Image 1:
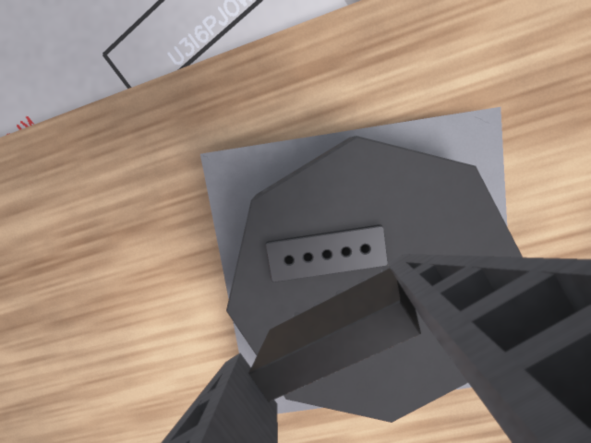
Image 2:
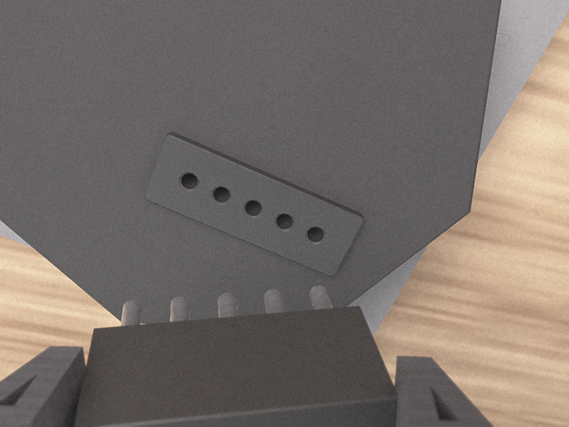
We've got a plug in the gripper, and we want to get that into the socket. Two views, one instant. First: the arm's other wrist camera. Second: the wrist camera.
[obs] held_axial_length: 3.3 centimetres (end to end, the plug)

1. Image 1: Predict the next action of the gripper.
Swing the plug's back end 11.4 degrees right, pivoting on its leading end. Twist it 24.1 degrees clockwise, as seen from its back end. Move the plug 0.6 mm left and 1.1 mm towards the camera. Then slide it straight in.
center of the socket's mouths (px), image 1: (327, 254)
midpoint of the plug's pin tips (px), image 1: (340, 294)
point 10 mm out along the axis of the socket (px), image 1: (329, 261)
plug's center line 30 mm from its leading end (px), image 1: (330, 349)
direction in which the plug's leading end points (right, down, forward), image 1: [0.19, -0.25, 0.95]
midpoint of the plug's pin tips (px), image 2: (226, 300)
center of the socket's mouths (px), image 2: (253, 209)
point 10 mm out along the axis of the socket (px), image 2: (248, 227)
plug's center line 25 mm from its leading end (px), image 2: (237, 399)
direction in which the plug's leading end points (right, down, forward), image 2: [-0.14, -0.44, 0.89]
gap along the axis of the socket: 42.8 mm
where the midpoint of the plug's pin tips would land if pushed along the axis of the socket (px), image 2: (251, 204)
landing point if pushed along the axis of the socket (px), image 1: (329, 256)
